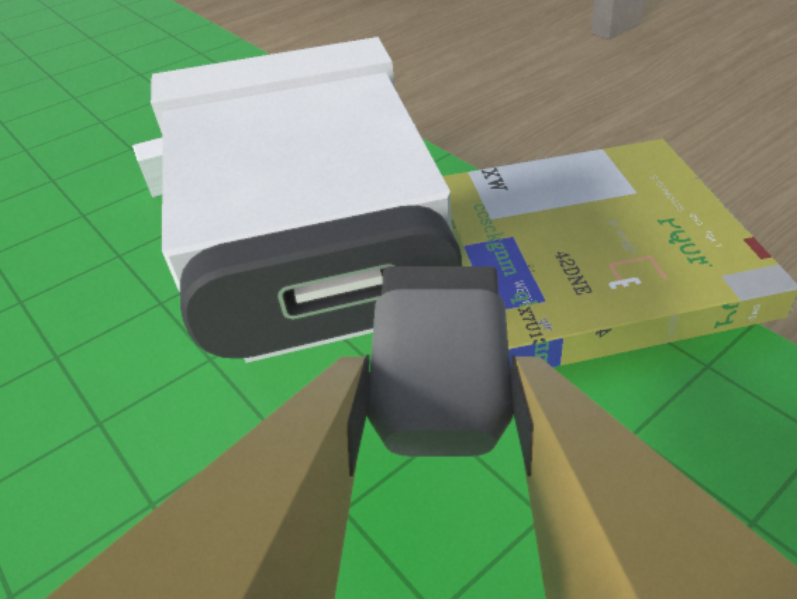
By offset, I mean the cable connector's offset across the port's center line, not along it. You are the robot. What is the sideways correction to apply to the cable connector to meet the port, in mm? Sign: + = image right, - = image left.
-21.7 mm
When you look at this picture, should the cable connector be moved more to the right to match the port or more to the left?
left
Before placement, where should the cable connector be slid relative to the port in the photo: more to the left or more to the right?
It should be slid more to the left.
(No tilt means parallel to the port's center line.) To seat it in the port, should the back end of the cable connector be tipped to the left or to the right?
right
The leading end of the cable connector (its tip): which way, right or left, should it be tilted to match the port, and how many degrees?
Left, 17°
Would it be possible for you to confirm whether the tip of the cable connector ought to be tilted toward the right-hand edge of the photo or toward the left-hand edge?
It ought to be tilted toward the left-hand edge.
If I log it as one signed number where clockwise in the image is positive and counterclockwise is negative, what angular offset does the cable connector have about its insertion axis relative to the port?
2°
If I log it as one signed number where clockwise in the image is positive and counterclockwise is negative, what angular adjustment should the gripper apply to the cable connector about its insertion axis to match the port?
-2°
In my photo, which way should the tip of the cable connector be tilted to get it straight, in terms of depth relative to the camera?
Away from the camera
